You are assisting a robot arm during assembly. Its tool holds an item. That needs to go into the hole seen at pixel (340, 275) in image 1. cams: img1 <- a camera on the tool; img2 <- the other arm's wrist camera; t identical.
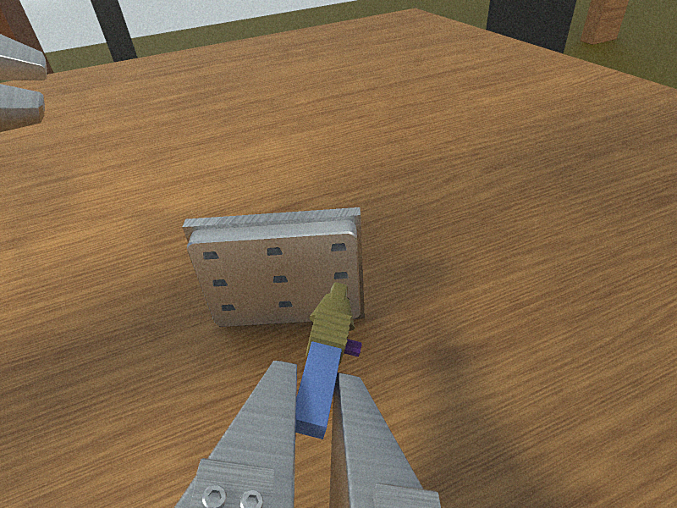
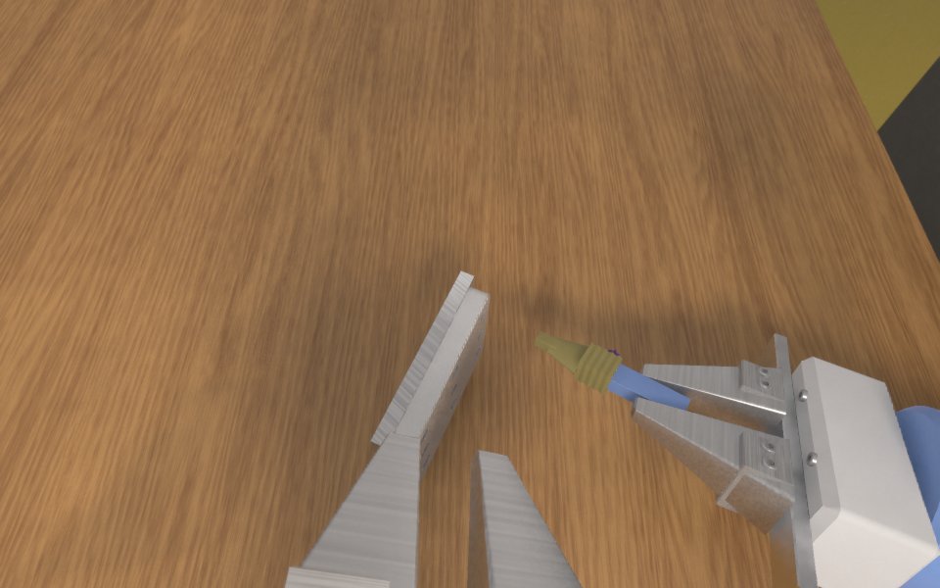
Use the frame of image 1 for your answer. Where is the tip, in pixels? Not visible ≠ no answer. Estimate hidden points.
(340, 287)
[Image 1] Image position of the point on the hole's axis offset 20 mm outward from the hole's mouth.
(342, 306)
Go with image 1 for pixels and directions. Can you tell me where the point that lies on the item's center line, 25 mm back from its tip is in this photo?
(330, 330)
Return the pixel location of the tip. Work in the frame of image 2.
(537, 337)
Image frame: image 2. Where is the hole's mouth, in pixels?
(480, 334)
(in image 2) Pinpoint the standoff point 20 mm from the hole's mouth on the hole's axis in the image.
(520, 350)
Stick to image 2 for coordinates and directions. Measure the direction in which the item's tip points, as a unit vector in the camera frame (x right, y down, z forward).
[-0.84, -0.43, 0.33]
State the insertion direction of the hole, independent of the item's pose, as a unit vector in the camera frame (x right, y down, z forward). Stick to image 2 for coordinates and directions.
[-0.92, -0.36, 0.17]
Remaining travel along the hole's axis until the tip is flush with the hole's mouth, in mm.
25.7 mm
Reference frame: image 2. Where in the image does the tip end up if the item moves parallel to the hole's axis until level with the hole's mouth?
(482, 315)
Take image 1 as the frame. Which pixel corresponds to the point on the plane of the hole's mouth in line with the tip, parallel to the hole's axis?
(338, 247)
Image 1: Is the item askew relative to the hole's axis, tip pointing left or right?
right
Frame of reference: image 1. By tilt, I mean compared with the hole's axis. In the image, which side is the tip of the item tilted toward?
Right
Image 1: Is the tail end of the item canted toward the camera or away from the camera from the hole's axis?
toward
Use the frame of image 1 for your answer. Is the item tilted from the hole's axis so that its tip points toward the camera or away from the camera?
away
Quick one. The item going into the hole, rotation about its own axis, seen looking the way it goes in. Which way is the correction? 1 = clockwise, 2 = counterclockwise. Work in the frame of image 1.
2
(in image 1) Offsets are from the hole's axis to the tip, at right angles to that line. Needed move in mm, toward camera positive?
-17.3 mm
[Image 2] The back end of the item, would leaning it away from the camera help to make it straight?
Yes
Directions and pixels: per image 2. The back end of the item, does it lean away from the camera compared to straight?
No
